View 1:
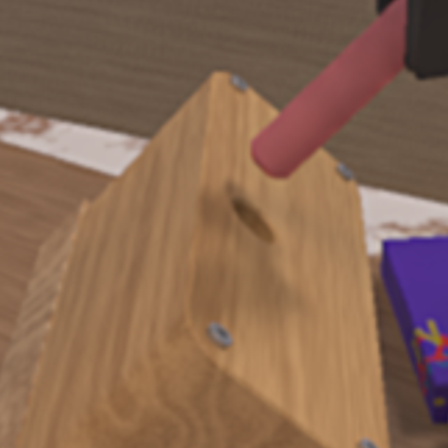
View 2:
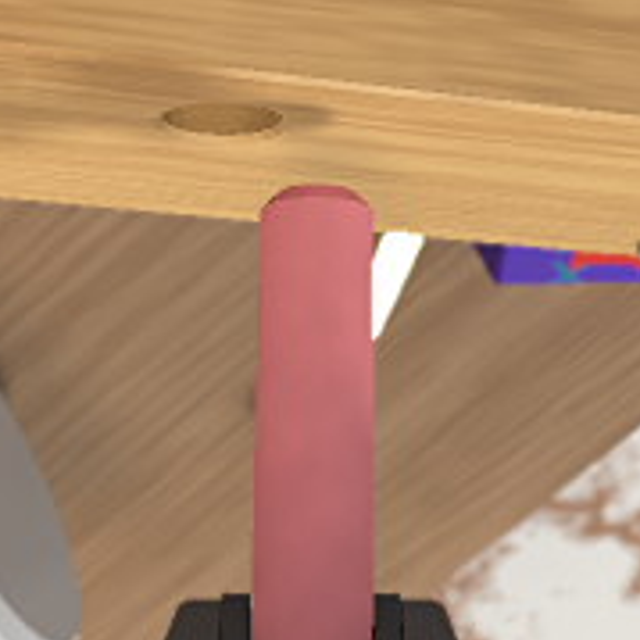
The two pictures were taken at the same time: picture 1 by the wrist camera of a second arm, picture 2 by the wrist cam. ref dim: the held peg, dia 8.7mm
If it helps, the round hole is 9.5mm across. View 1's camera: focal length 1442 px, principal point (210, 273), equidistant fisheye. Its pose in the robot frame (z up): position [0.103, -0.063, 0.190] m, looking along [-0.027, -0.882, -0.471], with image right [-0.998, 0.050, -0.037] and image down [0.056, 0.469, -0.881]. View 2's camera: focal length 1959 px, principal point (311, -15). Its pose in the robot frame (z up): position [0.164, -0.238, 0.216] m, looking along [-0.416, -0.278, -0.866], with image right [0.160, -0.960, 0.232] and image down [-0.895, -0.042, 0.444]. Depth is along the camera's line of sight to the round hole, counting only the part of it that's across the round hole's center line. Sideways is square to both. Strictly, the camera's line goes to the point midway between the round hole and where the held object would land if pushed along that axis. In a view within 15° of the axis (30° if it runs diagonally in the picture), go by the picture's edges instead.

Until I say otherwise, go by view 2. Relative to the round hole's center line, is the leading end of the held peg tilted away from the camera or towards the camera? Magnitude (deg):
towards, 1 degree
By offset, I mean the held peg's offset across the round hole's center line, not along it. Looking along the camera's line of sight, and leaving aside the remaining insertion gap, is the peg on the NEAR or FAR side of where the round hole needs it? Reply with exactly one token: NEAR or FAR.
NEAR
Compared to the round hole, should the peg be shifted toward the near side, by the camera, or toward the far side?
Toward the far side, 1.4 mm.
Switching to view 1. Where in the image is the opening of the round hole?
(255, 220)
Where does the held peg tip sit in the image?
(263, 165)
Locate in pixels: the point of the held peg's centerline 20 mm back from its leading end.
(348, 83)
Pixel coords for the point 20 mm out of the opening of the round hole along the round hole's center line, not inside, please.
(339, 136)
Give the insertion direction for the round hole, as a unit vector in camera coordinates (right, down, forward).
[-0.65, 0.65, 0.38]
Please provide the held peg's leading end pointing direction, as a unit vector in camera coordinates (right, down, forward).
[-0.67, 0.63, 0.38]
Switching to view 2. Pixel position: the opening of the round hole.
(222, 124)
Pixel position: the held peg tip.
(317, 194)
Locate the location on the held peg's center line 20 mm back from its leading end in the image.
(314, 460)
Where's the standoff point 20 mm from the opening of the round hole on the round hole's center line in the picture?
(217, 379)
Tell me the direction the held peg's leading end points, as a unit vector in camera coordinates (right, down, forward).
[0.01, -0.94, 0.35]
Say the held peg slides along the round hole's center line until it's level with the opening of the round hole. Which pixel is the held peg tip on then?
(317, 119)
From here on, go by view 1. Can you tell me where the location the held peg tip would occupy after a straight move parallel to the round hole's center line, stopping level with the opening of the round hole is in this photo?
(239, 189)
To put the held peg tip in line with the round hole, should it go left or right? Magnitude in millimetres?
right, 5.5 mm
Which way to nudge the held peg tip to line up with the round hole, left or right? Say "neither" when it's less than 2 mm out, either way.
right
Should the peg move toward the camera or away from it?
toward
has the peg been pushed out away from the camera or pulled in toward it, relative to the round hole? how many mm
pushed out away from the camera, 5.2 mm
